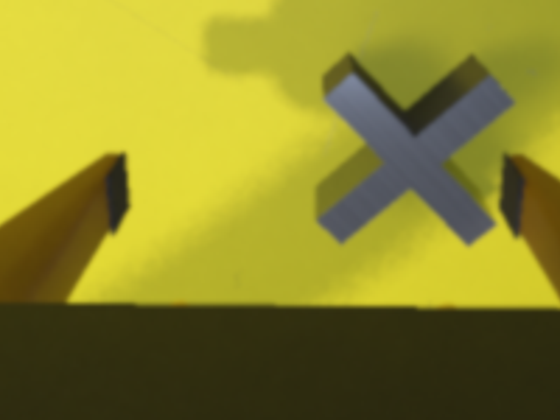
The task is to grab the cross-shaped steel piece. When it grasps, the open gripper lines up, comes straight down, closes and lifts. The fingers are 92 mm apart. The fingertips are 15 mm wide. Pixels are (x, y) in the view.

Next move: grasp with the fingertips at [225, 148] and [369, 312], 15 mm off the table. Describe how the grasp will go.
The fingers miss it, and close on air.
